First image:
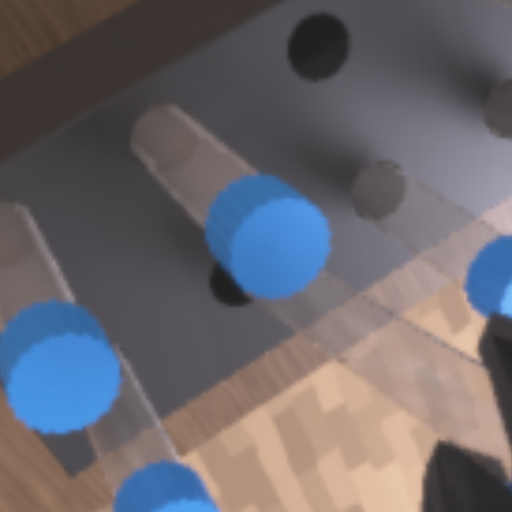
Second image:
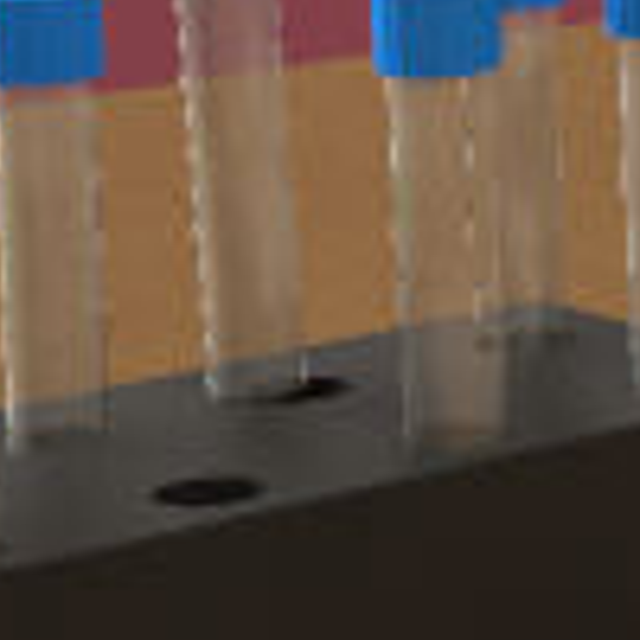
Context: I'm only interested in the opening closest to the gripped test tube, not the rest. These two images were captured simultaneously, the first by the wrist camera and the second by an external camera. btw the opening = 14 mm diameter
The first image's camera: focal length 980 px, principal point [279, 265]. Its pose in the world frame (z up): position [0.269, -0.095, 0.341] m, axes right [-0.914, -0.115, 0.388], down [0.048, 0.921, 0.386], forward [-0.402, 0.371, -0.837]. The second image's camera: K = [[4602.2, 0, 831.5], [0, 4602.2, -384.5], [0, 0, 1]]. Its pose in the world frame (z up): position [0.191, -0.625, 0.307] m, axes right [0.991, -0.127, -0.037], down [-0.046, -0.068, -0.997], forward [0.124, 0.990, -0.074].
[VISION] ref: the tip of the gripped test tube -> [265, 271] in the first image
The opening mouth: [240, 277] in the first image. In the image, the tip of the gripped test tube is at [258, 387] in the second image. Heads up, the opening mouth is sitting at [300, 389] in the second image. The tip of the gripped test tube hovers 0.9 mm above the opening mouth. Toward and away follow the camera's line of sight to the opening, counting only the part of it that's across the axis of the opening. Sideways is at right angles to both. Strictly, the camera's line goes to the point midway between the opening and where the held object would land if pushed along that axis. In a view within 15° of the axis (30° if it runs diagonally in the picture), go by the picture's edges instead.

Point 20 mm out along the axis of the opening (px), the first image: [275, 317]
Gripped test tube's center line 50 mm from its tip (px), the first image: [384, 349]
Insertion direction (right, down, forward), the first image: [-0.39, -0.39, 0.84]
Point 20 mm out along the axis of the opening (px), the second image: [293, 242]
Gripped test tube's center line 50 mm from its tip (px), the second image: [229, 28]
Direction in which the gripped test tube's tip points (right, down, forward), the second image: [0.05, 0.98, 0.20]
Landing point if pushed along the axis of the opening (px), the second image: [259, 394]
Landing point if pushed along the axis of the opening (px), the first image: [263, 270]
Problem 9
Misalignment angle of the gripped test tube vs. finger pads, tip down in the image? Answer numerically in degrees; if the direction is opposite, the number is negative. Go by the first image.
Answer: 7
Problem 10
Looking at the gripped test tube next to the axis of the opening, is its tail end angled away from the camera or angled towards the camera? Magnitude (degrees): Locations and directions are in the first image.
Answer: Towards, 4 deg
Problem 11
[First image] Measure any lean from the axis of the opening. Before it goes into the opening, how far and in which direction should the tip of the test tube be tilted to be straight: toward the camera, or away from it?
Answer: 4° toward the camera
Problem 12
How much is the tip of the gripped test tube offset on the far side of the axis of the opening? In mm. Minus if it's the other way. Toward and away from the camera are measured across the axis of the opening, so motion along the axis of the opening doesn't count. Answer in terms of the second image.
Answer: -1.4
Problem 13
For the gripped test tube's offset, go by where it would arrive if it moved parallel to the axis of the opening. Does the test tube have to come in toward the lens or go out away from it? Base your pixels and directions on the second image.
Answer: out
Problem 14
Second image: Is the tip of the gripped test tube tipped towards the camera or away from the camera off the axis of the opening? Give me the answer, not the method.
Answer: Away
